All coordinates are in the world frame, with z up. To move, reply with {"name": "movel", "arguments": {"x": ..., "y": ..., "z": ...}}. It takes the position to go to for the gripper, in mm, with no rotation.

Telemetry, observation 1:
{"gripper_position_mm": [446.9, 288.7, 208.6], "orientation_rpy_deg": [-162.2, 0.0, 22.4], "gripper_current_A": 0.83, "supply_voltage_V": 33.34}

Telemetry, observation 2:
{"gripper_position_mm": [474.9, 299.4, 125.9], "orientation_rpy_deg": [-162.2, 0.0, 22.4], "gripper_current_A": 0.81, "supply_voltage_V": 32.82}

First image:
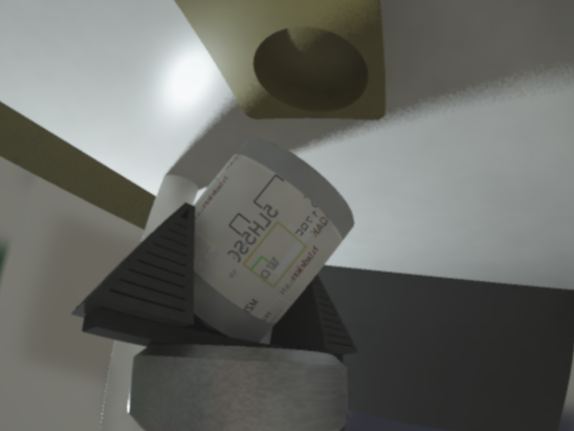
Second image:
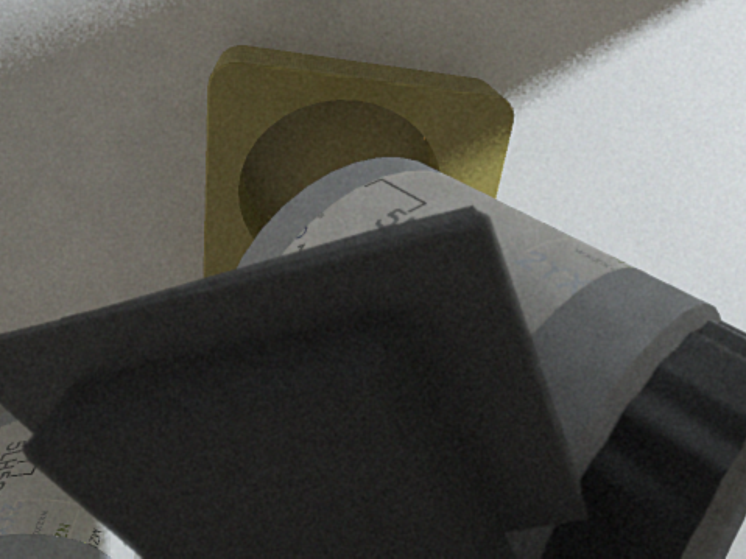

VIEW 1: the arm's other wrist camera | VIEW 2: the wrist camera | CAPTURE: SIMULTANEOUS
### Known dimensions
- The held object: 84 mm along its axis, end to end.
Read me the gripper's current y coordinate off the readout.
299.4
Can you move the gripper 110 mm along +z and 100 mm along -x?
{"name": "movel", "arguments": {"x": 374.9, "y": 299.4, "z": 235.9}}
